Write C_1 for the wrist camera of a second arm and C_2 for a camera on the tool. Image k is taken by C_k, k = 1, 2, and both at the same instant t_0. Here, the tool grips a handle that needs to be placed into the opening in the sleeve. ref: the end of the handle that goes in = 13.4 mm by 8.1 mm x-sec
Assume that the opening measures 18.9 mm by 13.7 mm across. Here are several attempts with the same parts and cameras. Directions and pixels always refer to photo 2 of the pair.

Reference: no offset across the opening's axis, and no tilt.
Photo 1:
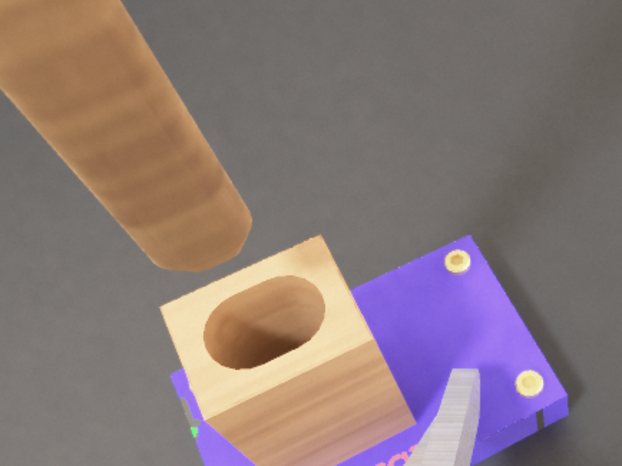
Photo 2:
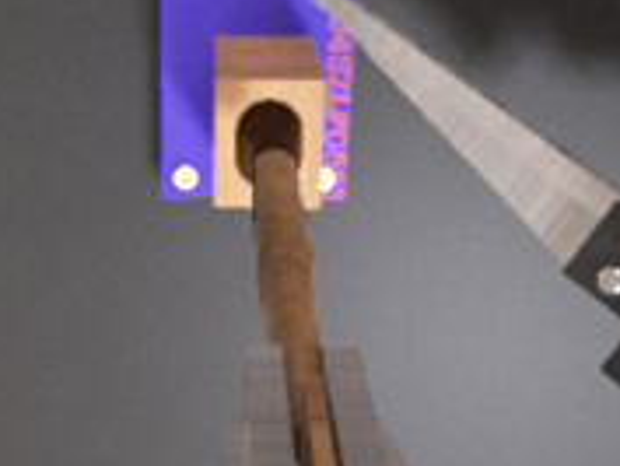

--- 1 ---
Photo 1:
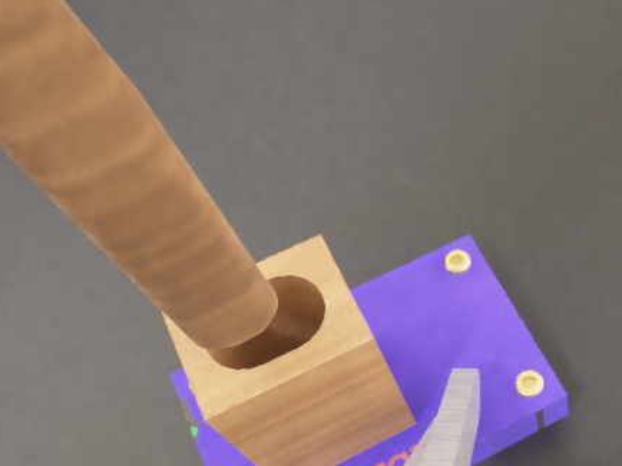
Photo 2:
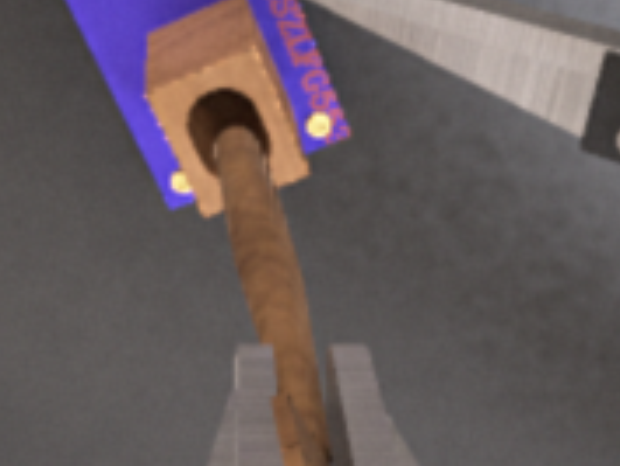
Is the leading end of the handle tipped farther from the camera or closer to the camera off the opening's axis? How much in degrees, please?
Farther, 1 degree

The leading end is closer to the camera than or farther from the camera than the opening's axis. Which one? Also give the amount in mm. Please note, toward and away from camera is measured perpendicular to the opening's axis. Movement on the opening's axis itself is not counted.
Farther, 2.5 mm

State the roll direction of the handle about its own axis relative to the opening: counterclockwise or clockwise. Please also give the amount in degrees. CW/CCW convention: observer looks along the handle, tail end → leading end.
Counterclockwise, 4 degrees

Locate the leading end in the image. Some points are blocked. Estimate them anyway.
[240, 152]

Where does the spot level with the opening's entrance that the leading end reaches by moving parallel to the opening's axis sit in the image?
[239, 147]

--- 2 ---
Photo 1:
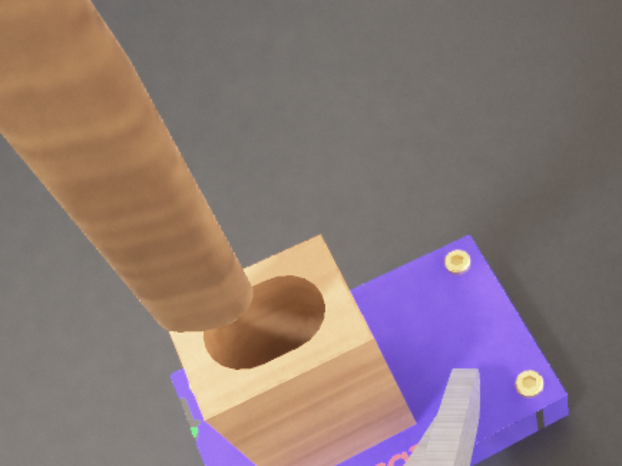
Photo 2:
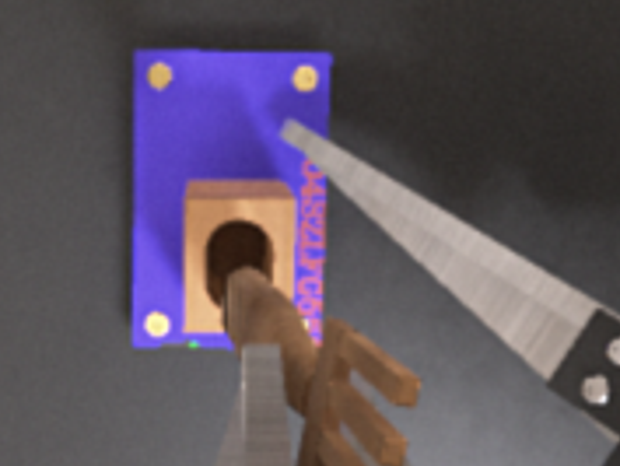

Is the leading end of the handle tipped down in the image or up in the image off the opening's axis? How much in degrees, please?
Down, 4 degrees

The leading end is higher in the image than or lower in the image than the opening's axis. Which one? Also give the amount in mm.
Lower, 5.2 mm

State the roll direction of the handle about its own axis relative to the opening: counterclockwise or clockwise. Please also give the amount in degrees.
Clockwise, 10 degrees

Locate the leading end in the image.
[241, 301]

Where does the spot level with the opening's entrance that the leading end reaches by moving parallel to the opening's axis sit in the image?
[240, 293]

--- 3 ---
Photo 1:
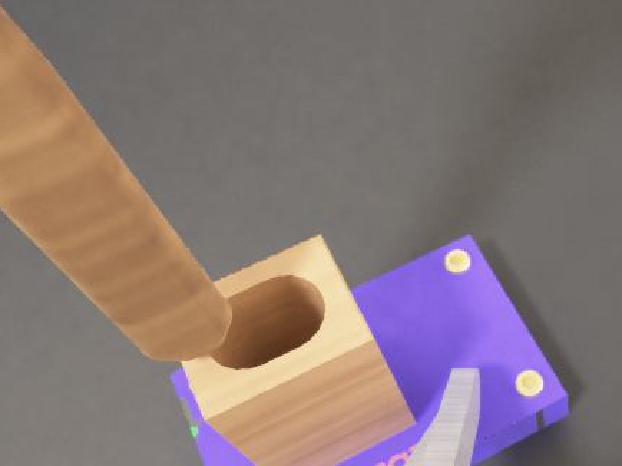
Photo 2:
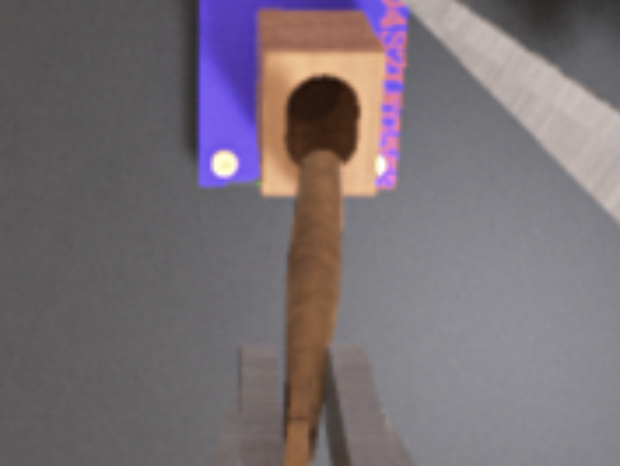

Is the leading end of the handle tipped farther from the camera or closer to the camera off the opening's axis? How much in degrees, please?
Farther, 2 degrees

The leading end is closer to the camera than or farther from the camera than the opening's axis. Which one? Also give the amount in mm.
Farther, 9.1 mm

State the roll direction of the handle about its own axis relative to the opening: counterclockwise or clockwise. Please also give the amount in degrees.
0 degrees

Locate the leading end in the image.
[321, 178]

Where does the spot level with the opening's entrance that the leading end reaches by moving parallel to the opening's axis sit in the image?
[320, 174]

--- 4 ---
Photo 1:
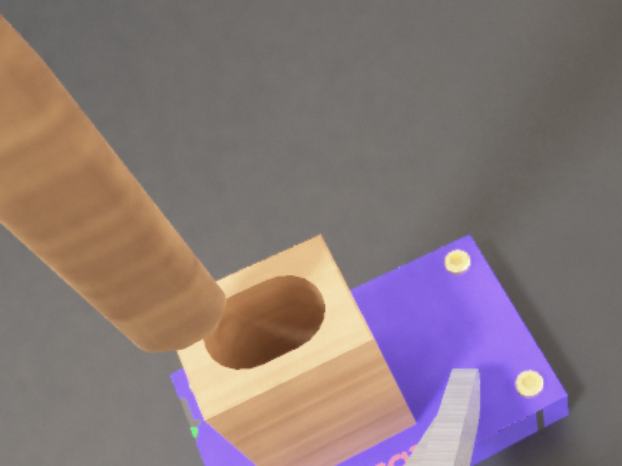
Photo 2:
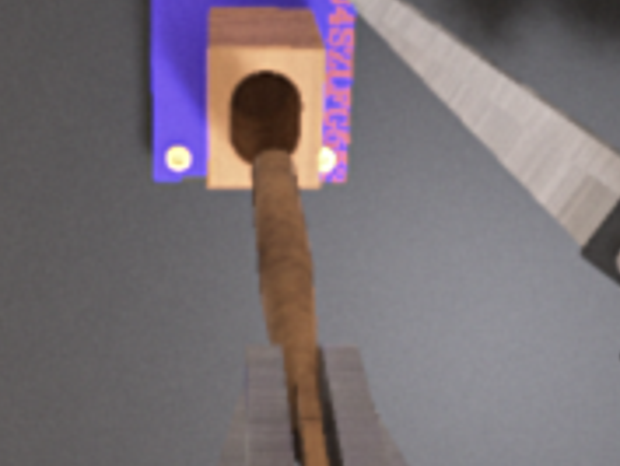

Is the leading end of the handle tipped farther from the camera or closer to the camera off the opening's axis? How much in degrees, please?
0 degrees

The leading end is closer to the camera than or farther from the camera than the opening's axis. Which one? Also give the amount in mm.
Farther, 8.8 mm

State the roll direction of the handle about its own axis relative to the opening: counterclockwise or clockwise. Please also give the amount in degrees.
Counterclockwise, 5 degrees

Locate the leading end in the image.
[273, 177]

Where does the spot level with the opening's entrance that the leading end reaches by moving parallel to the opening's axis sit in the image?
[271, 163]
